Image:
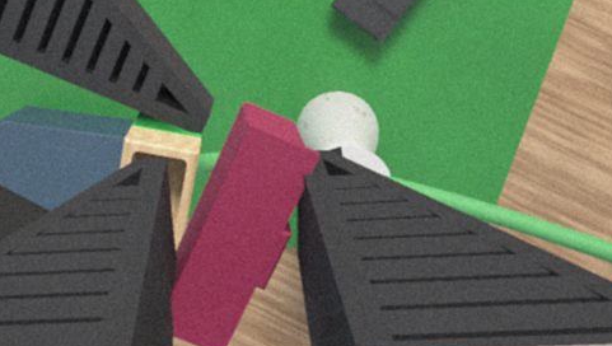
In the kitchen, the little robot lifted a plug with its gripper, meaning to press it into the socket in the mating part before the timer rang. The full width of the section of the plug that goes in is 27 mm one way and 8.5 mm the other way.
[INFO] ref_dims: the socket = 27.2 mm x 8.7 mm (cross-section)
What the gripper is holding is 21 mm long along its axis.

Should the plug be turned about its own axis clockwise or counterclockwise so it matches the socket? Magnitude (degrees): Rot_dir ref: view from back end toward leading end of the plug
counterclockwise, 13°
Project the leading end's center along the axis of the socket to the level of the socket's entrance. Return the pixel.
(232, 182)
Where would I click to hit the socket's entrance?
(146, 236)
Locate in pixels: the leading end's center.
(232, 193)
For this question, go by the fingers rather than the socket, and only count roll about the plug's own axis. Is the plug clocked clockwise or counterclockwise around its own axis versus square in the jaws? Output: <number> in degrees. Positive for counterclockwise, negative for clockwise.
-27
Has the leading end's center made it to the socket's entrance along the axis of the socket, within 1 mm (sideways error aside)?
no
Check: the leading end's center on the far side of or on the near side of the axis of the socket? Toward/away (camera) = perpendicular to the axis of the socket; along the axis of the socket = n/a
near side
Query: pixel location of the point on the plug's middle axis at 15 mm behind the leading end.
(234, 228)
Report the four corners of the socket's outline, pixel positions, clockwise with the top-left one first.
(132, 150), (188, 160), (159, 317), (107, 308)
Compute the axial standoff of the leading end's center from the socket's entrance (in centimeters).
0.55 cm
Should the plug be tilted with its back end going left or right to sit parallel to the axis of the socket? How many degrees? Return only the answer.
0°
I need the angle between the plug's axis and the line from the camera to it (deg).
17°
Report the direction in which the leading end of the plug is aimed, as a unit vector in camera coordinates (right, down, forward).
[0.04, -0.24, 0.97]
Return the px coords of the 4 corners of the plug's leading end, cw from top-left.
(243, 99), (297, 122), (222, 281), (171, 260)
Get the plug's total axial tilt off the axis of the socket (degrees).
0°
